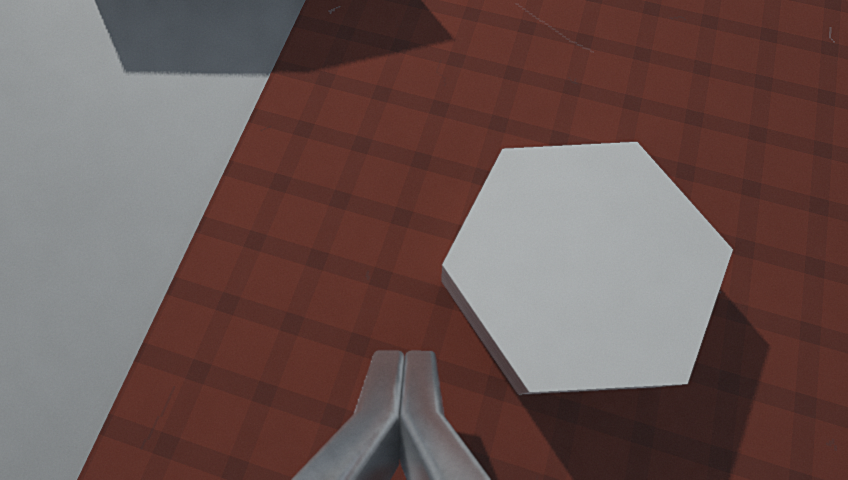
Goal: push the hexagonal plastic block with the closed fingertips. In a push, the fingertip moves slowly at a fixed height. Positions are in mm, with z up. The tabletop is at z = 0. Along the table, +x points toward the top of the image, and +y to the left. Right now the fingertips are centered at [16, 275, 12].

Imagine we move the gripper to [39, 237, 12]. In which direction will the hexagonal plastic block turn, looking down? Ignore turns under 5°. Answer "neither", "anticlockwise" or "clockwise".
neither

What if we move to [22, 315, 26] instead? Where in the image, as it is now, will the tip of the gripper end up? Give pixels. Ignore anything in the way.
[250, 351]

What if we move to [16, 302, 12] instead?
[312, 378]
